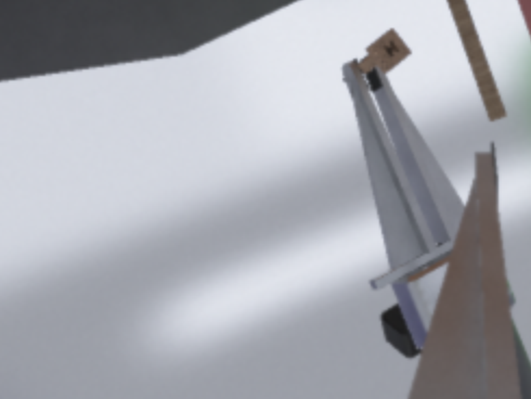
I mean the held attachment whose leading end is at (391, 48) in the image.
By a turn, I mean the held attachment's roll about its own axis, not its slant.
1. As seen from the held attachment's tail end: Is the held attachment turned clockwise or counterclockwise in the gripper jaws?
clockwise
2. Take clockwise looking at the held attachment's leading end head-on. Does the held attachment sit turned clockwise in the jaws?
no
